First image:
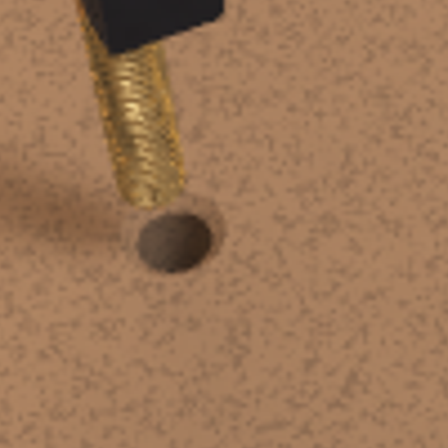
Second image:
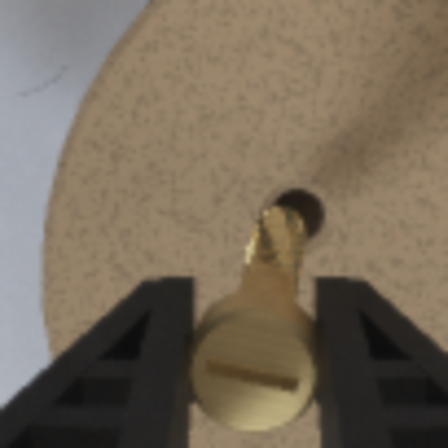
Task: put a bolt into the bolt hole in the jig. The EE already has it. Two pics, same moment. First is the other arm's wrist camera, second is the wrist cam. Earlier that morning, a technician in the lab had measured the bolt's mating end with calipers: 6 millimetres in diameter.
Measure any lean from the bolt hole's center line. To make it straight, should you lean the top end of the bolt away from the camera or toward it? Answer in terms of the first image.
away
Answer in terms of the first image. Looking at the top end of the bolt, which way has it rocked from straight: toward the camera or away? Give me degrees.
Toward the camera, 4°
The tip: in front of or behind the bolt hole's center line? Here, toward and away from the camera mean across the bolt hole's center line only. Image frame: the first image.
in front
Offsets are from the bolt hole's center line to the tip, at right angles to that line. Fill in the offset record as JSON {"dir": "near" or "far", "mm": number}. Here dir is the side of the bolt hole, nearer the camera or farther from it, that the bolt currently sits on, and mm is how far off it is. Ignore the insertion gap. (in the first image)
{"dir": "near", "mm": 3}
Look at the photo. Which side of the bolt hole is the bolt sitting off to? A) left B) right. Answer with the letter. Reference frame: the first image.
A
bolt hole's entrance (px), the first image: [172, 232]
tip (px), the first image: [151, 182]
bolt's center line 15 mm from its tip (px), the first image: [129, 71]
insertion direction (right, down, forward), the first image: [0.02, 0.55, 0.83]
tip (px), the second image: [280, 230]
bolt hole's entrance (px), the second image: [297, 218]
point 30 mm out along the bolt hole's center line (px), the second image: [307, 294]
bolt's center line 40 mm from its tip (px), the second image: [256, 352]
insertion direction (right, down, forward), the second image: [0.00, -0.25, 0.97]
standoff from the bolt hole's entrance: 11 mm
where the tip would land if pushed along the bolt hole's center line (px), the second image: [278, 207]
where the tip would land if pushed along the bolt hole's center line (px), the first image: [168, 258]
